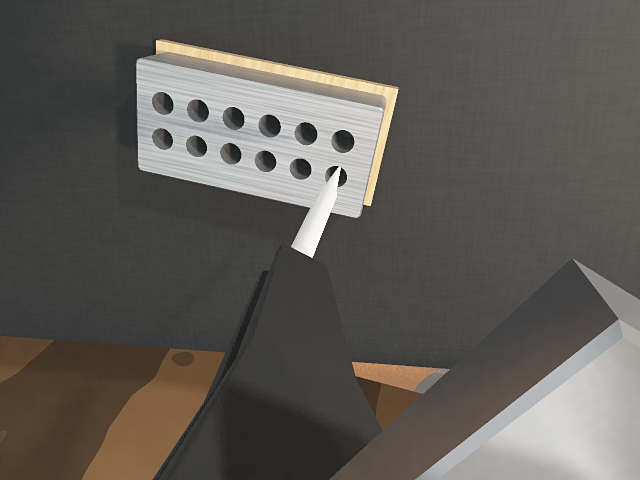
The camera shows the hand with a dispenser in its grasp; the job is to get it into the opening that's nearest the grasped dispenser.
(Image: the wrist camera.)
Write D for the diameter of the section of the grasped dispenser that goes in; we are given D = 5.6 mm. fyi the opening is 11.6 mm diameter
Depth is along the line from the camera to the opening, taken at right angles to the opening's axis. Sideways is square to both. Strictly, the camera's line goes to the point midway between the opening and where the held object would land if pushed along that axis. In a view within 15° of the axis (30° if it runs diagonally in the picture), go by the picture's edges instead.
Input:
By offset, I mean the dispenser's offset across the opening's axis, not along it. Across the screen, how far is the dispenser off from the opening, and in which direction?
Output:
3.3 mm to the right

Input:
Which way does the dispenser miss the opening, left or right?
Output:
right

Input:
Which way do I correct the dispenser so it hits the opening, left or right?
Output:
left
